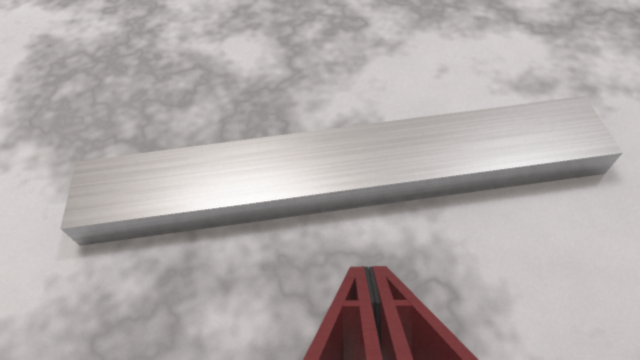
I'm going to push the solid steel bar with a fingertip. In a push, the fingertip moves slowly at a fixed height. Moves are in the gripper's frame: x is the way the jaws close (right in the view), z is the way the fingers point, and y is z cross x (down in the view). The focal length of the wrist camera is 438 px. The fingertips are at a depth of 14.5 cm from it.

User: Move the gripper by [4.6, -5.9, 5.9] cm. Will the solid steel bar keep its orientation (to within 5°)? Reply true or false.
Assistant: false
